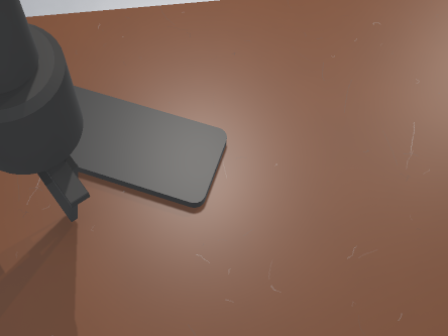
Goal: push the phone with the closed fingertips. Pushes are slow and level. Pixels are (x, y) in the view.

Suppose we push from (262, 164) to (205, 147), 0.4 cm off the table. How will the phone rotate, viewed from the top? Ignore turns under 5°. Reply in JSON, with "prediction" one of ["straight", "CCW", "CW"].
{"prediction": "straight"}
